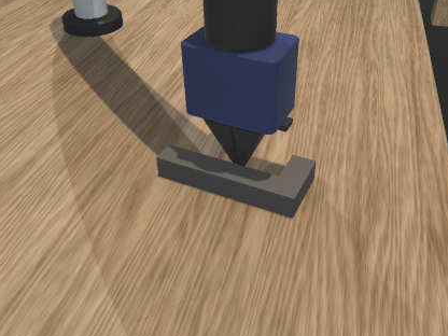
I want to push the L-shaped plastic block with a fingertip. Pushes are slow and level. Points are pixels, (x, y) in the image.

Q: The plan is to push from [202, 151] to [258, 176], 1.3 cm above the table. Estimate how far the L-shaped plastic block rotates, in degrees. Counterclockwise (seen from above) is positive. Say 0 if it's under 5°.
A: 0
